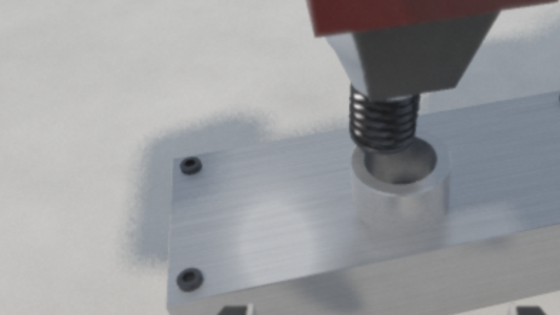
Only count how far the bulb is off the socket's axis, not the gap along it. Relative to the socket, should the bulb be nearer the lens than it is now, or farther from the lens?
Nearer
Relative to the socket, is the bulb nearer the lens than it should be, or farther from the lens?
Farther
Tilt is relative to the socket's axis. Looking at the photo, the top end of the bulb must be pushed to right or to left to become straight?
left
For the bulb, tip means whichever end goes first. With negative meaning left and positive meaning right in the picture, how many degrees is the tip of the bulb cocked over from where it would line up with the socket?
-6°
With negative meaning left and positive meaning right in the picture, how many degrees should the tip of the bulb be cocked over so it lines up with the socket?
6°
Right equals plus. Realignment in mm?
4 mm
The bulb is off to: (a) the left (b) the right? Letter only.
a
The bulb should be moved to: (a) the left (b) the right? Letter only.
b
